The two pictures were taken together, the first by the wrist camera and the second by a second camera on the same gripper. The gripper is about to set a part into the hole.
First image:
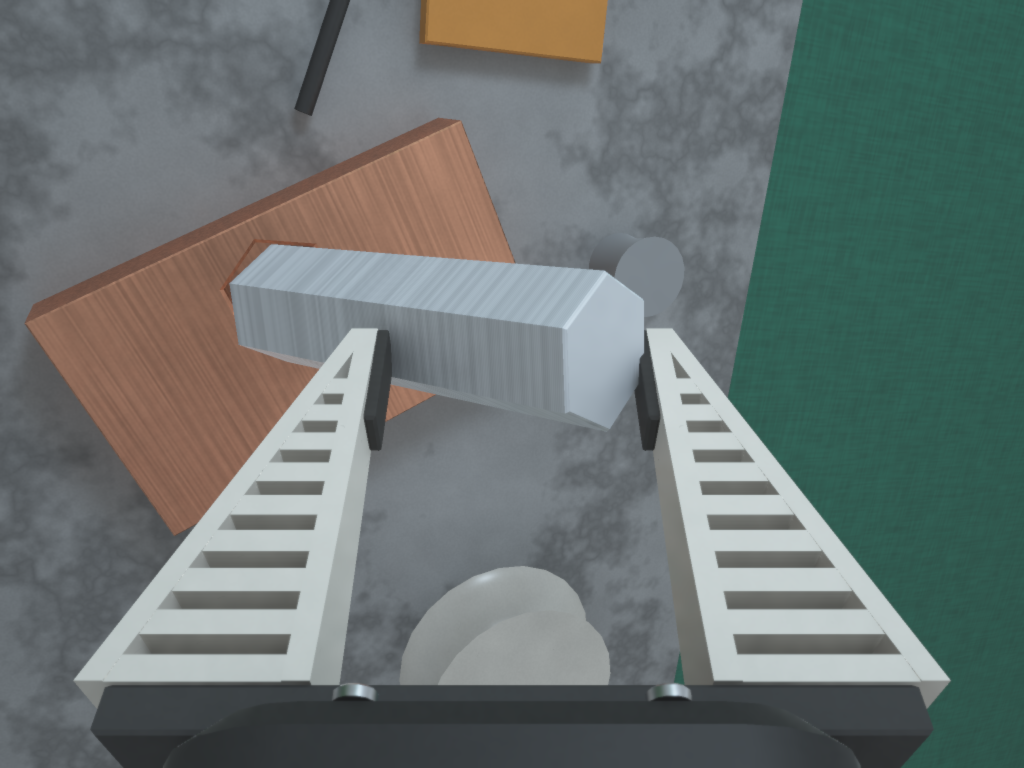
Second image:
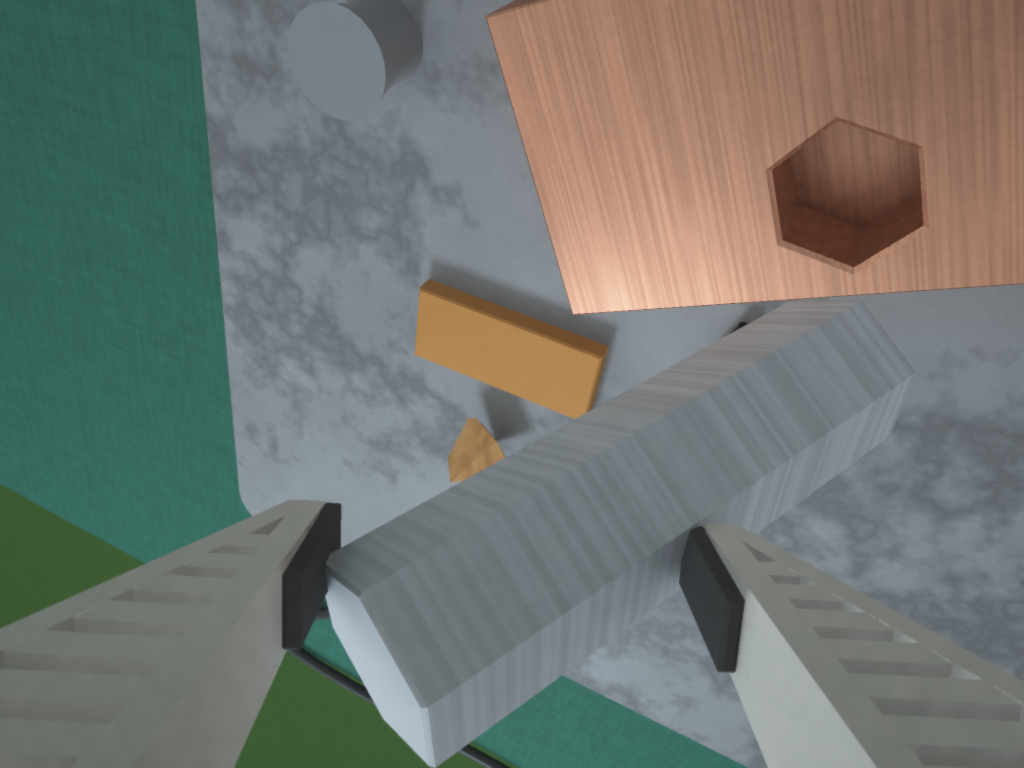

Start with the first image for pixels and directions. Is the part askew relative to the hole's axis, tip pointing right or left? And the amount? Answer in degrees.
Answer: left, 28°
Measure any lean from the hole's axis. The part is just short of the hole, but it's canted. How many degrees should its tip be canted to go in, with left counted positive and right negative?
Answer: -28°
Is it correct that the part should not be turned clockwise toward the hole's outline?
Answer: Yes
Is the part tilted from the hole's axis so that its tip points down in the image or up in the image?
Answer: down
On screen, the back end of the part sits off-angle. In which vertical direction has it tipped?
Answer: Up
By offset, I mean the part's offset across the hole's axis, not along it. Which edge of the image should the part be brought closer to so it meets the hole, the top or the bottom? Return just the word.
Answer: bottom
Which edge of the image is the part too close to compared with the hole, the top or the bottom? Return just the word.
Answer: top
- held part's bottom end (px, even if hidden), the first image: x=277, y=304
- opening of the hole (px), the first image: x=282, y=293
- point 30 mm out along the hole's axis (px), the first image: x=300, y=319
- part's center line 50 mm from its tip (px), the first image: x=435, y=327
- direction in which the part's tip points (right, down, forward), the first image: [-0.78, -0.15, 0.61]
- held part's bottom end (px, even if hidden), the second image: x=840, y=366
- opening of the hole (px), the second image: x=845, y=199
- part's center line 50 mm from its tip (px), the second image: x=619, y=506
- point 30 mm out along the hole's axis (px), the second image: x=825, y=265
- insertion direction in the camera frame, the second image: [0.41, -0.55, 0.73]
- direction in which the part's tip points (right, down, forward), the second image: [0.79, -0.40, 0.46]
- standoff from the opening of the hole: 46.7 mm
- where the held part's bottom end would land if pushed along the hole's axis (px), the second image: x=868, y=245
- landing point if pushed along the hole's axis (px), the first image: x=253, y=265
